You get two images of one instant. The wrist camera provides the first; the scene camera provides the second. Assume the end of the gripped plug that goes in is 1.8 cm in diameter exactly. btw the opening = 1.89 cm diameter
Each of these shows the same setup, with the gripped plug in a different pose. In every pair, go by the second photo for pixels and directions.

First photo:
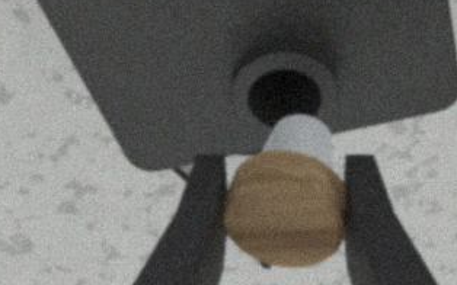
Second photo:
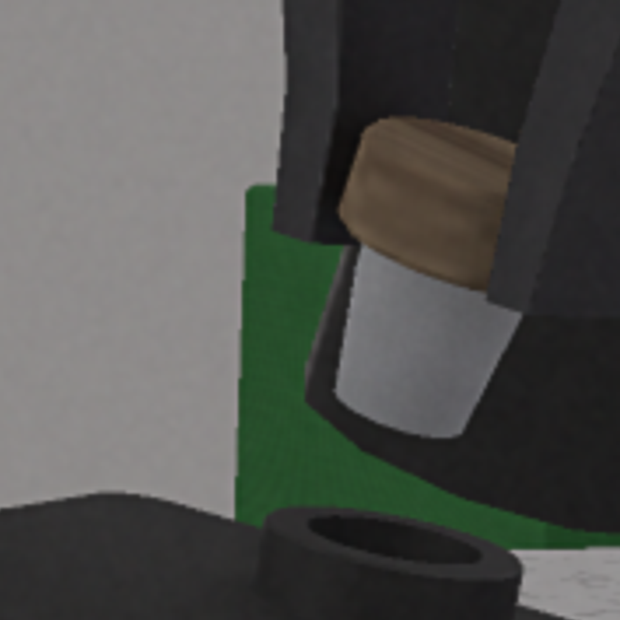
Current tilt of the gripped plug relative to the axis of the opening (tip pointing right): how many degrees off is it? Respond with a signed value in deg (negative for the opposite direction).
-7

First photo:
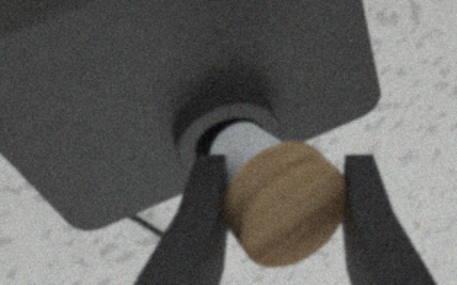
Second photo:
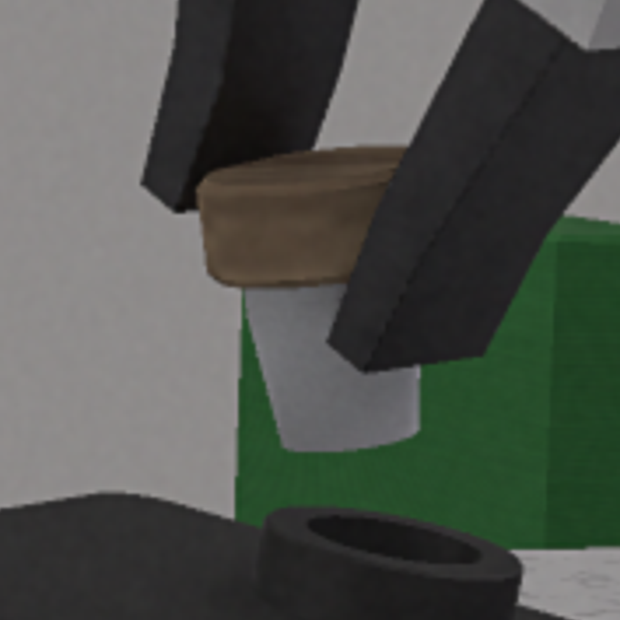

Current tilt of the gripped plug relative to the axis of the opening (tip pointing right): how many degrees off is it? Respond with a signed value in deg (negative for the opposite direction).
17
